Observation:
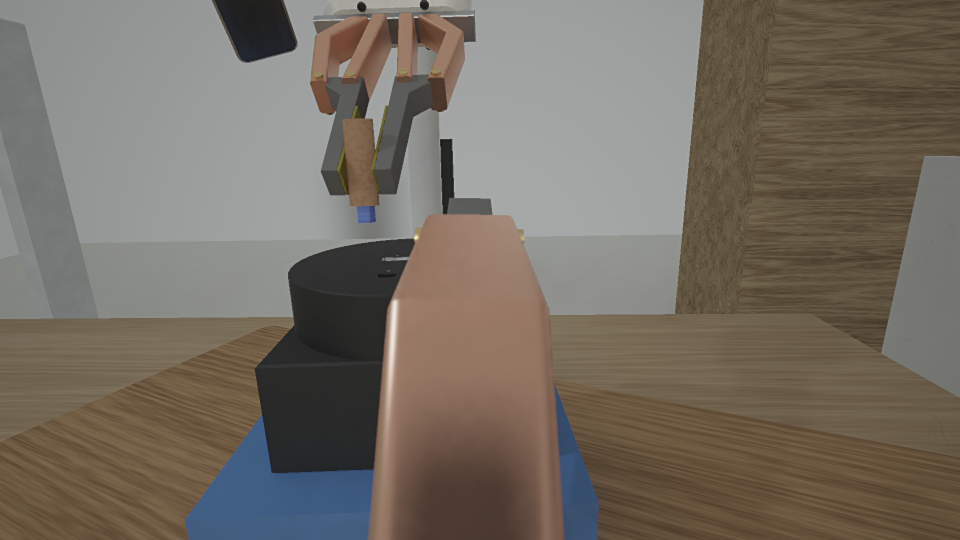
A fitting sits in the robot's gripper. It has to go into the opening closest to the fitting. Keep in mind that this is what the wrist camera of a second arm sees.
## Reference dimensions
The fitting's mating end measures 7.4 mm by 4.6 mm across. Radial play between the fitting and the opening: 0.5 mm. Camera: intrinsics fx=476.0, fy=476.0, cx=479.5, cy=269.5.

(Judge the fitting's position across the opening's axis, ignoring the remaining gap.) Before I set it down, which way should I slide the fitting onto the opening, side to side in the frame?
Right

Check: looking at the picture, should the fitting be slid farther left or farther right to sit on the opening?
Farther right
